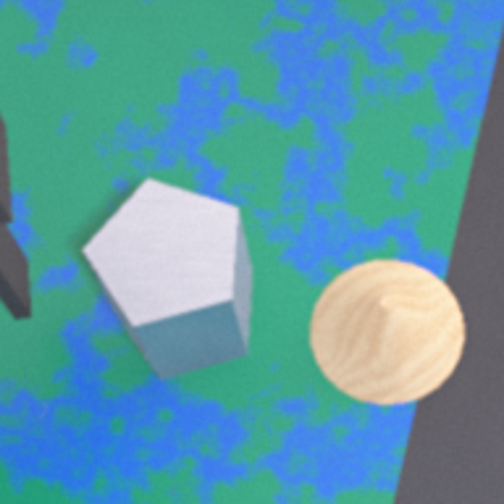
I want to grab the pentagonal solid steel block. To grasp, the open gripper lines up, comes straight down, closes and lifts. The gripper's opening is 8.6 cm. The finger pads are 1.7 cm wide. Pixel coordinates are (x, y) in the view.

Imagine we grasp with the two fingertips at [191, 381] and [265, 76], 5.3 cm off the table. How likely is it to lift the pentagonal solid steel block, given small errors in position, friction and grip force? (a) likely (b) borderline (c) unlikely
c
